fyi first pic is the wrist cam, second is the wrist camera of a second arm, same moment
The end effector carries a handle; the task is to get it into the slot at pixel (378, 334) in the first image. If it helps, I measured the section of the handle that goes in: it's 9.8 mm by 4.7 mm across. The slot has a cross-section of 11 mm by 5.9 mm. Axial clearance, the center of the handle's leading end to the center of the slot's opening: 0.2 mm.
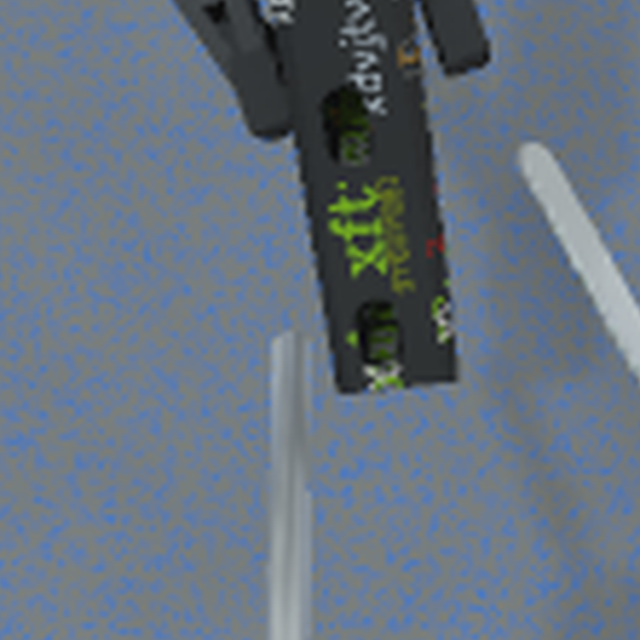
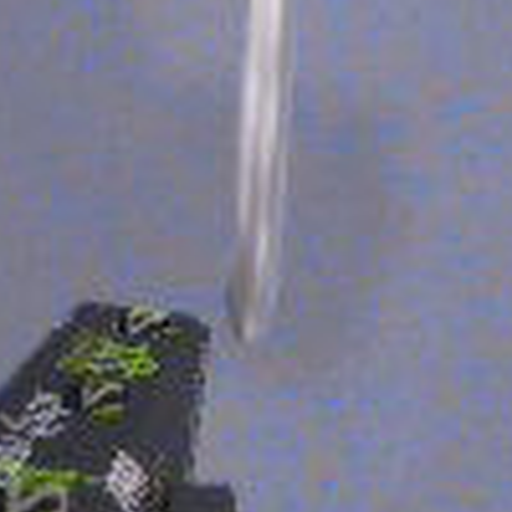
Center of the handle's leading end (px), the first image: (290, 349)
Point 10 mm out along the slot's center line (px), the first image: (379, 371)
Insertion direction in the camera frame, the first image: [0.03, -0.48, 0.88]
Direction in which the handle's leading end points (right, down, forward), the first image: [-0.01, -0.46, 0.89]
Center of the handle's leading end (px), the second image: (249, 334)
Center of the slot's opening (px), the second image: (140, 324)
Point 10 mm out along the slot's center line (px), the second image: (150, 237)
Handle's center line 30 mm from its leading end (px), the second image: (268, 66)
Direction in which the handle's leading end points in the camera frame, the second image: [-0.05, 1.00, 0.06]
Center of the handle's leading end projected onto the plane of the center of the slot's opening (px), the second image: (248, 336)
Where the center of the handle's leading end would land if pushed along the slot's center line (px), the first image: (291, 348)

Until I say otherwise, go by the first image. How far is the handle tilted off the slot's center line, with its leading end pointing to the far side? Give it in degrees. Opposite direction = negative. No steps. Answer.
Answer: +1

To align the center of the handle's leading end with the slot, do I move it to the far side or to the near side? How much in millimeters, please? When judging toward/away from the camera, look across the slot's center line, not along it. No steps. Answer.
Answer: Near side, 3 mm

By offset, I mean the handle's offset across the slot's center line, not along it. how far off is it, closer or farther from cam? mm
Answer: farther, 3 mm

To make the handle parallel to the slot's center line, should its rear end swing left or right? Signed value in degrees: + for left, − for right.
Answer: +2

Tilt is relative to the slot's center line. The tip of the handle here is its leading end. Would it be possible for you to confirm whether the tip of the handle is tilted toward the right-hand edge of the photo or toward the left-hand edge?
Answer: It is tilted toward the left-hand edge.

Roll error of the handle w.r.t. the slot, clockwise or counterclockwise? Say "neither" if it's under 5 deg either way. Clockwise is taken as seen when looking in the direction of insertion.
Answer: Clockwise

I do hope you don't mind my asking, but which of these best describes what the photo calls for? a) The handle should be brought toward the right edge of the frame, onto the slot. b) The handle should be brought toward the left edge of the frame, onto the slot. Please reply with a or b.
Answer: a

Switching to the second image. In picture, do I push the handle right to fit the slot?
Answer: No
